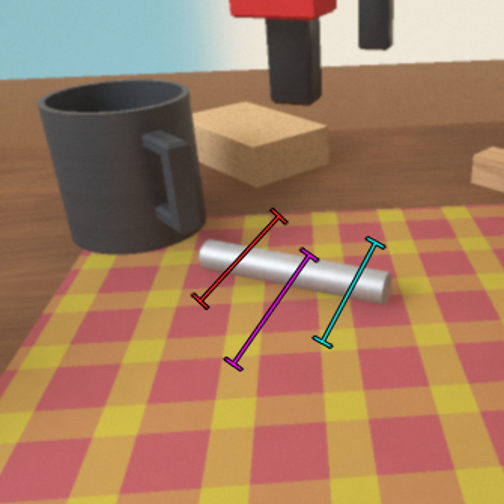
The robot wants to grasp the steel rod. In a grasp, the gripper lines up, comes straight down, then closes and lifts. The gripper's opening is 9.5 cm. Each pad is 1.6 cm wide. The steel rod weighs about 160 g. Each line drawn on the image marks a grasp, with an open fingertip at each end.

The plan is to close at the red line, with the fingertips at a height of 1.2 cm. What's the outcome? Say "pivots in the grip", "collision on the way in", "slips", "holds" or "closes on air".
slips
